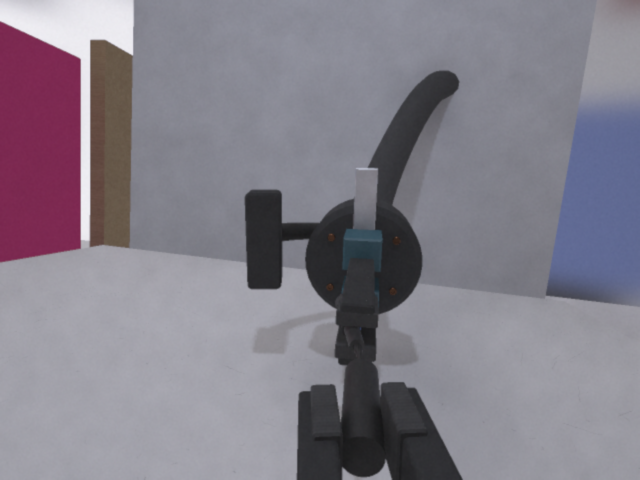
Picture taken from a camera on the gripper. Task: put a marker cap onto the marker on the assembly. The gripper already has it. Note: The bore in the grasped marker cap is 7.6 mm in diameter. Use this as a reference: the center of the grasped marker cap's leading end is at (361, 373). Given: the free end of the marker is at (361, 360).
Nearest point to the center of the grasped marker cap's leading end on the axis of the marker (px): (366, 376)
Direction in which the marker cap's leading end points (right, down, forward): [0.11, -0.19, 0.98]
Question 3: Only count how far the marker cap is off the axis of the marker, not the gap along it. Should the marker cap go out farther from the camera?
Yes
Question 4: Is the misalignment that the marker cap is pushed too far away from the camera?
No
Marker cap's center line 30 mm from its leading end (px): (361, 444)
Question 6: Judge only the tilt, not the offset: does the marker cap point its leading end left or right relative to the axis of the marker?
Right
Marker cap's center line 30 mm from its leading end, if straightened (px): (381, 445)
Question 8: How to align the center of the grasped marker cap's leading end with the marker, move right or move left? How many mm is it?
Right, 1 mm
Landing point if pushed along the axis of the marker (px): (356, 357)
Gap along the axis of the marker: 10 mm
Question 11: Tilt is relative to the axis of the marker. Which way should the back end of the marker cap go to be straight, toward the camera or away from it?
Away from the camera, by 2.7°.
